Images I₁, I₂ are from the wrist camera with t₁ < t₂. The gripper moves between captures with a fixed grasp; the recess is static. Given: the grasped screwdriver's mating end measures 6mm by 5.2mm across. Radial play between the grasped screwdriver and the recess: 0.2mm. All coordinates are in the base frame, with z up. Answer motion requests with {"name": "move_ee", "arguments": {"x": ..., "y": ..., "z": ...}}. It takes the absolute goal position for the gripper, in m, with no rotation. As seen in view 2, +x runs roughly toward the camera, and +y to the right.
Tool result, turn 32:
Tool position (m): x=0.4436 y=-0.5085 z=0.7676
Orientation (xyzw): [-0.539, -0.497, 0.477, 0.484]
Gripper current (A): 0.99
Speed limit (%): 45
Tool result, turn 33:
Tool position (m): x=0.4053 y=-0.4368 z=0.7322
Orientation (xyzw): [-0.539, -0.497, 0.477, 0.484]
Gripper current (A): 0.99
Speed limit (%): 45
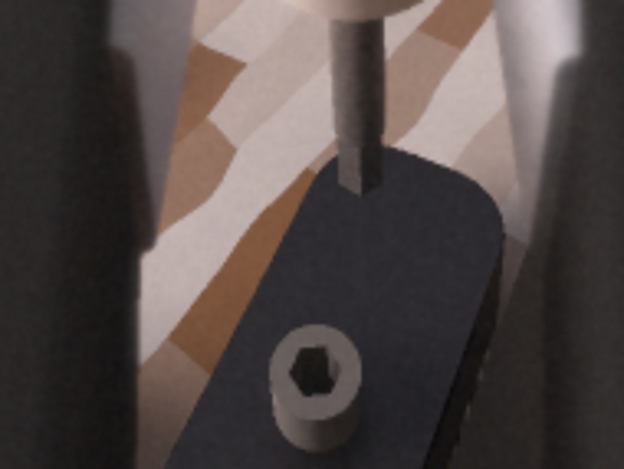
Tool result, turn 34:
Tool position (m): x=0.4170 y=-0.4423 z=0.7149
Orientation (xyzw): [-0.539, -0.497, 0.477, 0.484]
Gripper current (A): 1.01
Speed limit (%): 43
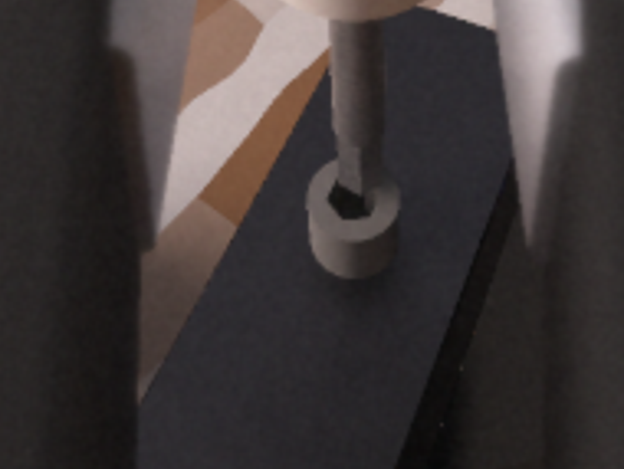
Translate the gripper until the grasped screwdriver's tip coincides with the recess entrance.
{"name": "move_ee", "arguments": {"x": 0.4192, "y": -0.4433, "z": 0.7137}}

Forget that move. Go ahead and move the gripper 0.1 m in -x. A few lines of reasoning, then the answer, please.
Now at x=0.4170 y=-0.4423 z=0.7149
Move by x=-0.1000 y=0.0000 z=0.0000
x: 0.4170 - 0.1000 = 0.3170
y: -0.4423 + 0.0000 = -0.4423
z: 0.7149 + 0.0000 = 0.7149
Answer: {"name": "move_ee", "arguments": {"x": 0.3170, "y": -0.4423, "z": 0.7149}}

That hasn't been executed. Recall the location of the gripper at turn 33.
x=0.4053 y=-0.4368 z=0.7322

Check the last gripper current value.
1.01 A

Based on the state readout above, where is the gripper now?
x=0.4170 y=-0.4423 z=0.7149
